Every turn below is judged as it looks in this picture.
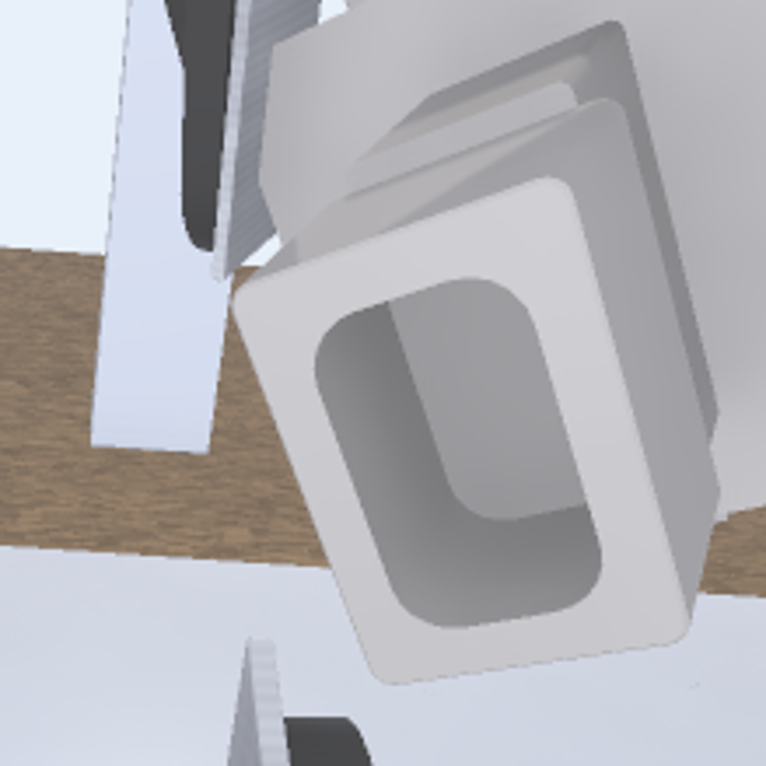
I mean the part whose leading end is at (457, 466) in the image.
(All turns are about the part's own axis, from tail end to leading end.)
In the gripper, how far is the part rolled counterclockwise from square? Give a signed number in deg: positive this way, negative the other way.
29
